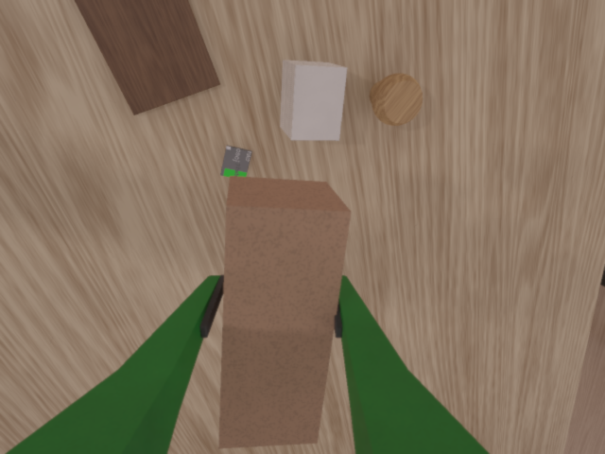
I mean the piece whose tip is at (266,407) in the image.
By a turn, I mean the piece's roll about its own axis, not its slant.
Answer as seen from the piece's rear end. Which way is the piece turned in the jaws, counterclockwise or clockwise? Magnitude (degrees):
8° counterclockwise

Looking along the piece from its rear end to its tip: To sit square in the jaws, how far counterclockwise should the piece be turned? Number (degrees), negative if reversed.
-8

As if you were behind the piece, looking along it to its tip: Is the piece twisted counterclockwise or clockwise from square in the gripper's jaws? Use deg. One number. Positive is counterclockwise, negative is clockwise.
8

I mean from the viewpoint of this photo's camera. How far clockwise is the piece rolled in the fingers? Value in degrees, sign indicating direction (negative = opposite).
-8

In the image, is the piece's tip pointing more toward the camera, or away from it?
away
